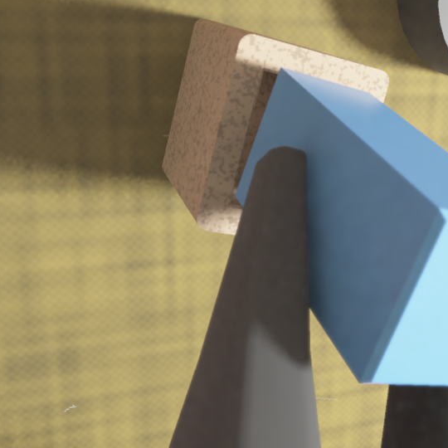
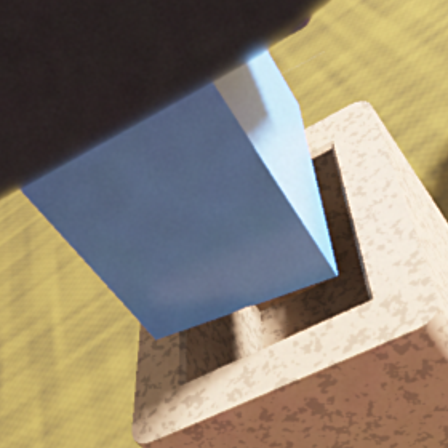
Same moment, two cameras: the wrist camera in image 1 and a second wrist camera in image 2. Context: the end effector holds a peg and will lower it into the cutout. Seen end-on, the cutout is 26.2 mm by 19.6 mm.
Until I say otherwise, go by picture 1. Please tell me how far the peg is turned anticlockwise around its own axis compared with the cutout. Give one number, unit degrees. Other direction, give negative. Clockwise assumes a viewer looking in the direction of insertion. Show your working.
Across its tip, its midline runs from [279, 196] to [322, 83]
Matched to the cutout, that would run from [281, 196] to [320, 83]
So it's rolled about 2° clockwise
Answer: -2
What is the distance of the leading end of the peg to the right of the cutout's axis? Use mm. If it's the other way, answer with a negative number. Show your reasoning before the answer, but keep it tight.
Tip at [300, 141], cutout at [295, 149]
Gap along the axis ≈ 3.7 mm
Pushed straight in, it lands at [294, 137]
Its miss has a component of 0.6 px to the left
Scale that way ≈ 4.95 px/mm
Offset = 0.6 / 4.95 = 0.1 mm
Answer: -0.1
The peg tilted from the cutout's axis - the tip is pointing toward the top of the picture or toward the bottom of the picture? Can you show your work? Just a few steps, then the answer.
Tip at [300, 141]
50 mm back along its center line: [437, 286]
If it were straight, that would be at [428, 226]
The difference has a component of 64.4 px toward the bottom of the picture
At about 7.08 px/mm, that's 64.4 / 7.08 = 9.1 mm
Its back end leans asin(9.1 / 50) = 10° that way, so its tip points toward the top of the picture
Answer: up
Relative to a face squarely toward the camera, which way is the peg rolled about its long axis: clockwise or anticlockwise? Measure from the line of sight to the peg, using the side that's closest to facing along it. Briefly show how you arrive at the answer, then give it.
Across its tip, its midline runs from [279, 196] to [322, 83]
Square to the camera, that would run from [255, 184] to [346, 98]
So it's rolled about 30° anticlockwise
Answer: anticlockwise
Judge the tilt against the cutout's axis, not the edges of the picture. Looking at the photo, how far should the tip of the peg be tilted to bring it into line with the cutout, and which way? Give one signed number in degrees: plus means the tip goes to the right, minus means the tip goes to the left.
2°
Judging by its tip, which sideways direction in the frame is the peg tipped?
Left
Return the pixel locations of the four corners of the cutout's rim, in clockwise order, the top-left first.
[264, 70], [358, 95], [323, 220], [230, 204]
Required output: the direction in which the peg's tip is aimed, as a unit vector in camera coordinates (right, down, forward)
[-0.42, -0.46, 0.78]
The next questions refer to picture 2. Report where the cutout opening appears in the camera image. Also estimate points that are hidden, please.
[262, 253]
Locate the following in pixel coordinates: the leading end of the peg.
[236, 220]
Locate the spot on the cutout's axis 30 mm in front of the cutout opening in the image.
[91, 35]
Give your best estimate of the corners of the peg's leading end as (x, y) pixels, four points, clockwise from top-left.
[163, 175], [294, 119], [329, 277], [169, 334]
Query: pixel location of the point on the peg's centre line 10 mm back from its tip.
[192, 158]
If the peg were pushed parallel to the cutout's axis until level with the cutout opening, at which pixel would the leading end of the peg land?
[254, 243]
